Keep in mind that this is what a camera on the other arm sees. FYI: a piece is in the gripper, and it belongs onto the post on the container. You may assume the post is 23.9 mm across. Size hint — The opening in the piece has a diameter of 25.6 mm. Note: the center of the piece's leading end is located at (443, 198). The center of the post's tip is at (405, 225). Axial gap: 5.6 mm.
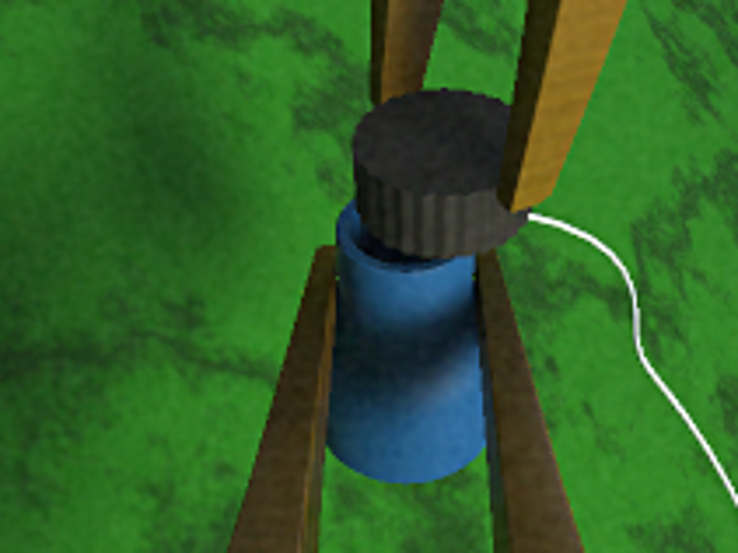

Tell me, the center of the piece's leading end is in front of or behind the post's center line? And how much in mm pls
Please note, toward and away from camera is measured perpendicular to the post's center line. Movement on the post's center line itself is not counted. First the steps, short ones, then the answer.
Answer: Leading end at (443, 198), post at (405, 225)
Gap along the axis ≈ 5.6 mm
Pushed straight on, it lands at (442, 223)
Its miss has a component of 2.2 px away from the viewer
Scale that way ≈ 3.89 px/mm
Offset = 2.2 / 3.89 = 0.6 mm
Answer: 0.6 mm behind

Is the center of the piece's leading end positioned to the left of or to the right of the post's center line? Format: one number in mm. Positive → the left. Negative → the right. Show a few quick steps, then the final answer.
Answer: Leading end at (443, 198), post at (405, 225)
Gap along the axis ≈ 5.6 mm
Pushed straight on, it lands at (442, 223)
Its miss has a component of 37.2 px to the right
Scale that way ≈ 5.88 px/mm
Offset = 37.2 / 5.88 = 6.3 mm
Answer: -6.3
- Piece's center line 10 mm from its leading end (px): (444, 151)
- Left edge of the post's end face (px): (338, 223)
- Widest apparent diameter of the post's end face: 134 px
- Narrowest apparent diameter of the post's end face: 89 px
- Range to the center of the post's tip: 15.6 cm
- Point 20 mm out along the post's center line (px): (405, 130)
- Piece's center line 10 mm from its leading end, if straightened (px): (445, 151)
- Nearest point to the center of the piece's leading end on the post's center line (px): (405, 200)
